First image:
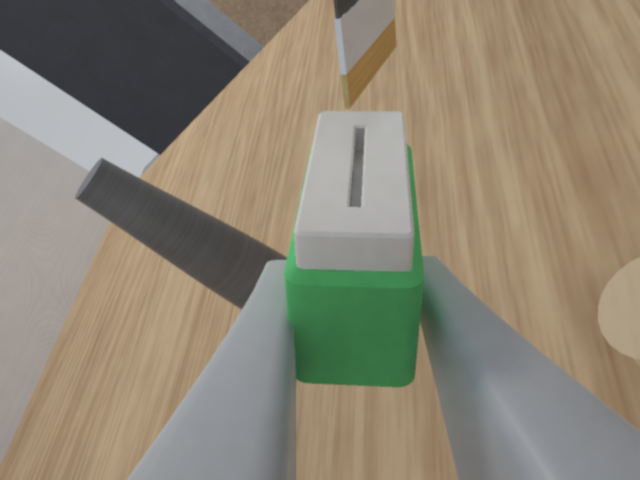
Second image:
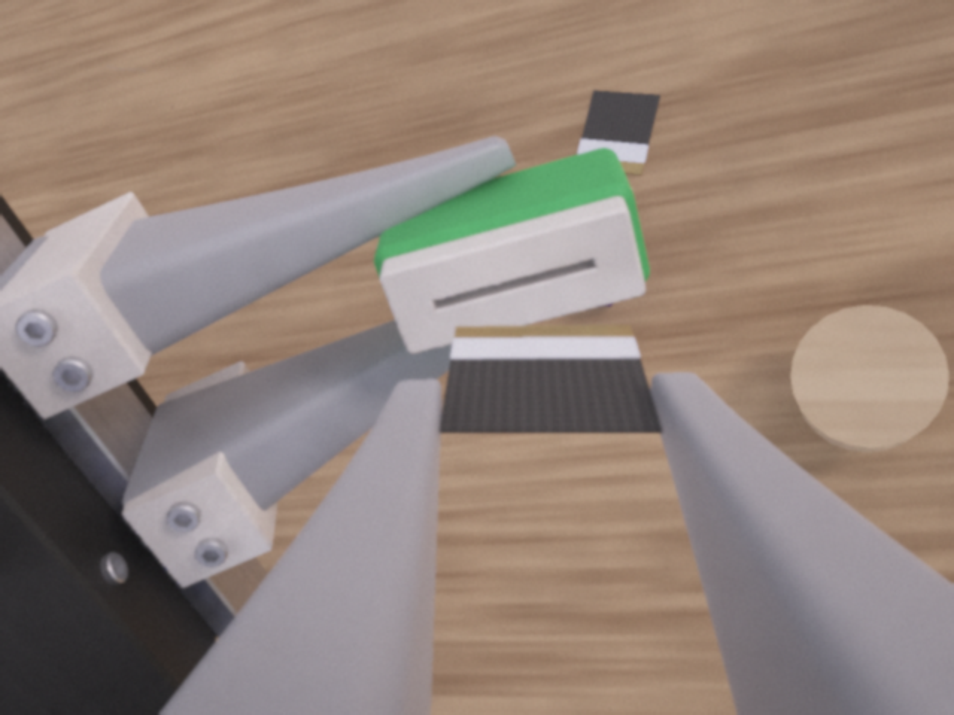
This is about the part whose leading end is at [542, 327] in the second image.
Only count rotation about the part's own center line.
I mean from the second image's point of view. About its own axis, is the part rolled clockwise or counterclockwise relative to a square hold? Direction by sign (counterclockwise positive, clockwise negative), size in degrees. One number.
0

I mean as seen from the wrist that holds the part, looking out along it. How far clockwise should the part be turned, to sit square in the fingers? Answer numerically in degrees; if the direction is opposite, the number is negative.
0
